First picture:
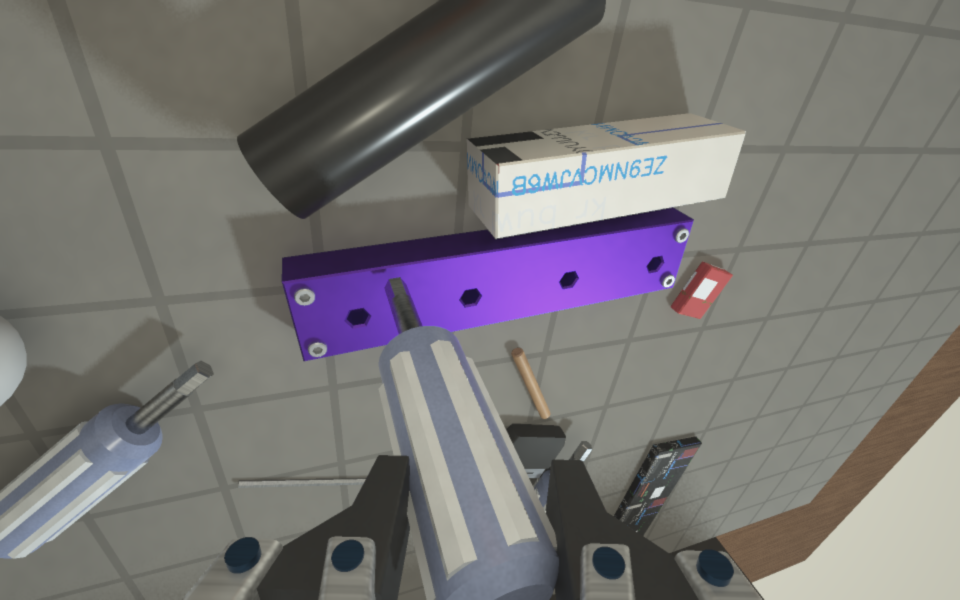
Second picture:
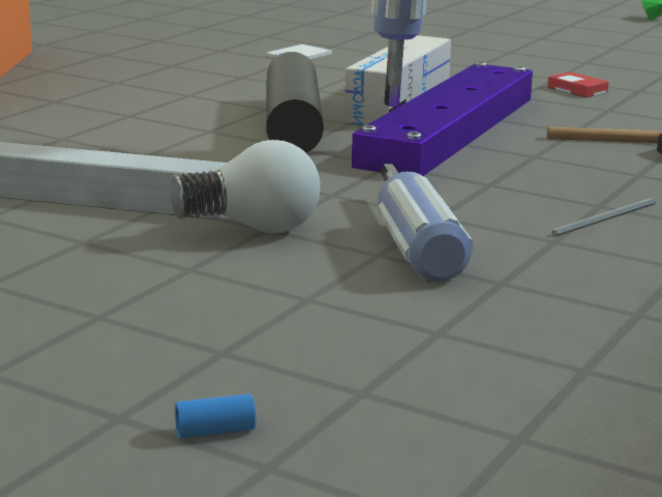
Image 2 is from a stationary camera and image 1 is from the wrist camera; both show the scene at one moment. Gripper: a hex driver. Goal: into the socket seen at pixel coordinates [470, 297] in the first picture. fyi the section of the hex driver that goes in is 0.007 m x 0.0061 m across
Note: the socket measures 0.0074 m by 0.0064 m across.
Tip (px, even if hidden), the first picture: (395, 285)
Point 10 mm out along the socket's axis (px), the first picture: (479, 313)
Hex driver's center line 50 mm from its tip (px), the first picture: (436, 402)
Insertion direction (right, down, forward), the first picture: [-0.33, -0.54, 0.77]
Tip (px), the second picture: (391, 105)
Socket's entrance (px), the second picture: (441, 106)
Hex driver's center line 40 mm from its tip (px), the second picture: (398, 17)
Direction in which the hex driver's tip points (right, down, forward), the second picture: [-0.05, 0.93, 0.37]
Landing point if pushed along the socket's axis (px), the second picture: (391, 116)
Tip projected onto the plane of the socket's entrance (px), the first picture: (392, 277)
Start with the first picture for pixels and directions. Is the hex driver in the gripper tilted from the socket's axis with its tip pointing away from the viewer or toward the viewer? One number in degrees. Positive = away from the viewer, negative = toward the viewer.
-2
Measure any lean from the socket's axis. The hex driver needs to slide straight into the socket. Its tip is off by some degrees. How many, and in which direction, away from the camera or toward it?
2 degrees, toward the camera.
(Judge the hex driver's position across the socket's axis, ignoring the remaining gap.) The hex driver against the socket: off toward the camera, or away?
toward the camera
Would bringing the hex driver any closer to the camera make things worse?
Yes
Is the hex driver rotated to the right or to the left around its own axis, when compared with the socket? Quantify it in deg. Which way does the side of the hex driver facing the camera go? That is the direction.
0°
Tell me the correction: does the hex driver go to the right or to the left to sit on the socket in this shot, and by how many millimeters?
To the right, 21.0 millimeters
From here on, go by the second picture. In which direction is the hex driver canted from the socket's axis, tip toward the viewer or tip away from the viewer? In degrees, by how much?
Away, 1°
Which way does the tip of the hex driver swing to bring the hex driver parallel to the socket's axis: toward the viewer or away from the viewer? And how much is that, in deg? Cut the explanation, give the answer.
Toward, 1°
